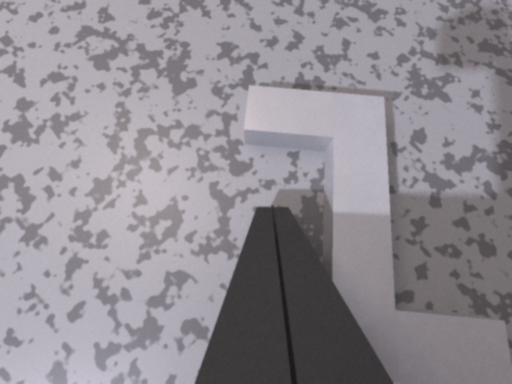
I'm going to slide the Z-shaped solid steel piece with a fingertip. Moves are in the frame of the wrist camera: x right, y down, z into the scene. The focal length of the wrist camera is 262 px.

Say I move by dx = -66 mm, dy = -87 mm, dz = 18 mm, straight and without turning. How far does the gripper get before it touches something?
All the way
